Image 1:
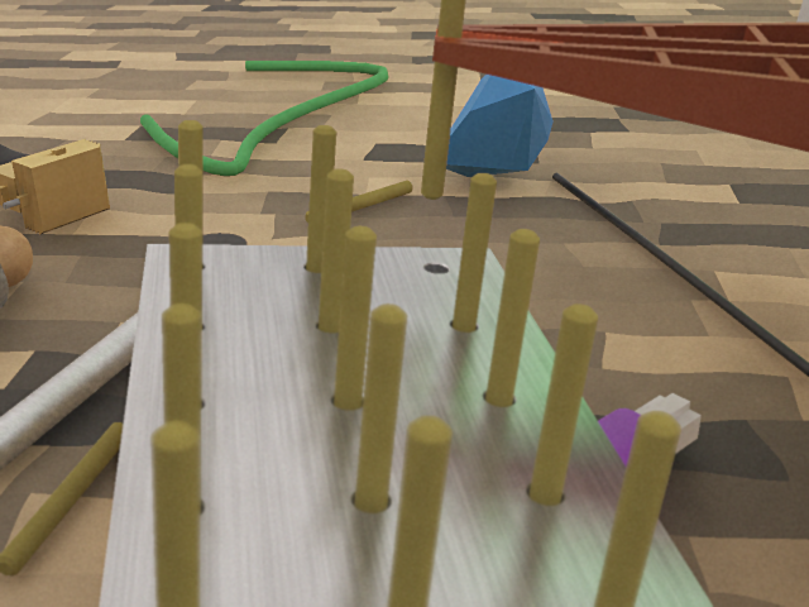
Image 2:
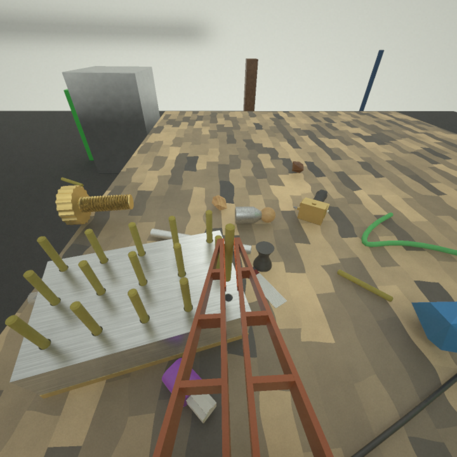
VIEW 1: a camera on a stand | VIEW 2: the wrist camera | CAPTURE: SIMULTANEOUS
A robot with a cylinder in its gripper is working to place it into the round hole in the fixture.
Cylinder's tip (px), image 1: (431, 197)
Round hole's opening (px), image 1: (436, 268)
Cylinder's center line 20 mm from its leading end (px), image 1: (440, 112)
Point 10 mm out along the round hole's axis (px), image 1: (441, 230)
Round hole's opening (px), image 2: (228, 297)
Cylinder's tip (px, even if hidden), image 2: (226, 279)
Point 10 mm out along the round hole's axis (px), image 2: (228, 290)
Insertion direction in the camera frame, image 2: [-0.04, 0.72, 0.69]
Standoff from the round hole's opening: 18.6 mm
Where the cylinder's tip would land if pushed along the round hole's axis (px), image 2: (226, 293)
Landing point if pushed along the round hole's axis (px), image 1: (423, 269)
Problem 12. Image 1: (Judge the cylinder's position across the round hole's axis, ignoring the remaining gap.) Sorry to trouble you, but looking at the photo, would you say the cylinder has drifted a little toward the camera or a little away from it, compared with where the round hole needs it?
toward
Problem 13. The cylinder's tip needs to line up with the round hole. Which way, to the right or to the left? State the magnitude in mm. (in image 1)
3.1 mm right
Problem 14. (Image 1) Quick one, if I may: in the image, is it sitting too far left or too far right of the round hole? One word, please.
left
